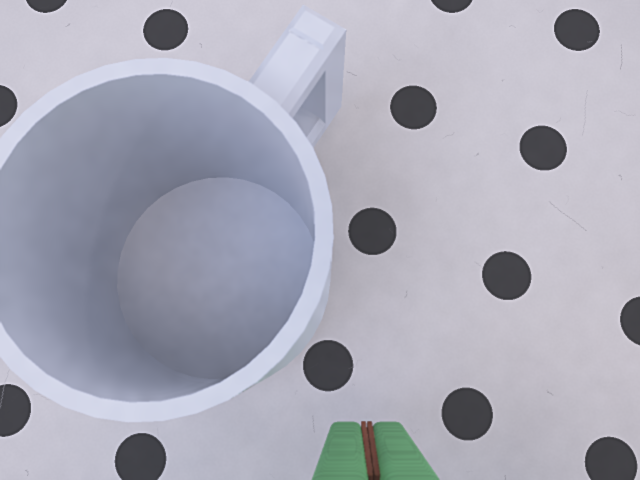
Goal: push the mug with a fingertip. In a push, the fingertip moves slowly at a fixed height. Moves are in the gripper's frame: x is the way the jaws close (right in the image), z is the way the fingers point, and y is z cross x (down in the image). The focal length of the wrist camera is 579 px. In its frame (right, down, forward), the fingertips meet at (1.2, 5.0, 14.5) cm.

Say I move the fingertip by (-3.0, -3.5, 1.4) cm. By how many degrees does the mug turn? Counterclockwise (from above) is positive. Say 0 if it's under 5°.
0

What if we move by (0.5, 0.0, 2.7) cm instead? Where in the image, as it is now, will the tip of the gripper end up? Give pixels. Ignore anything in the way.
(376, 392)
